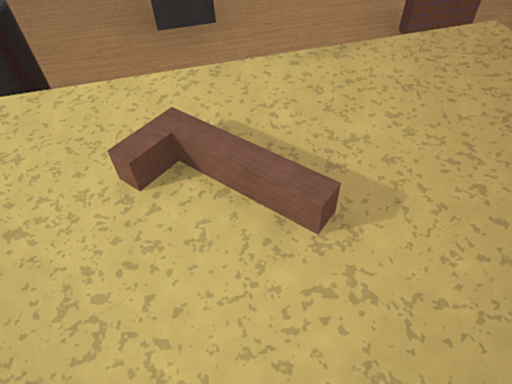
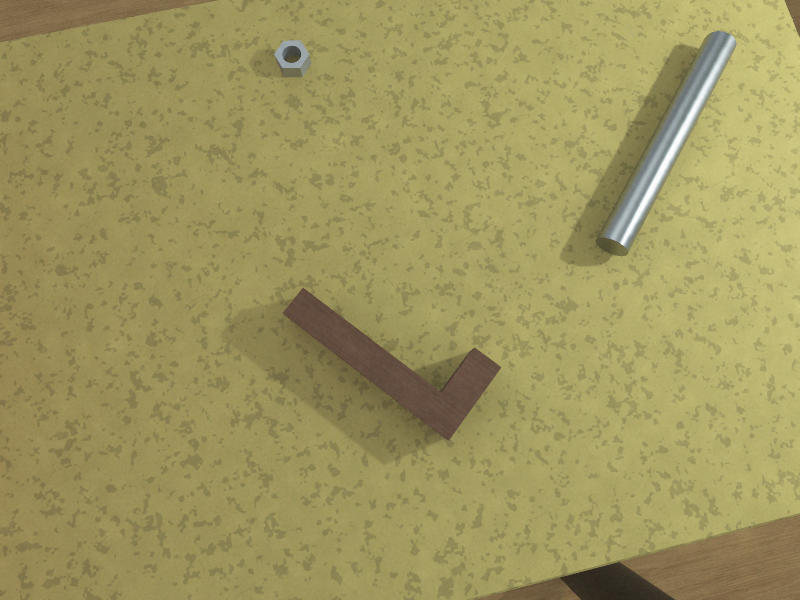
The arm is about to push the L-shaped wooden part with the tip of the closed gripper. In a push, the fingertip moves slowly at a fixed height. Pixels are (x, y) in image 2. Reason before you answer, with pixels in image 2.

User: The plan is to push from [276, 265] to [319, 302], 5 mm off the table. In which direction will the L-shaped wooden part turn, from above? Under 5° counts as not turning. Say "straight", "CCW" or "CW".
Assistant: Center of mass: [394, 367]
The line of the push goes through the center of mass.
That leaves almost no lever to turn it.
Answer: straight
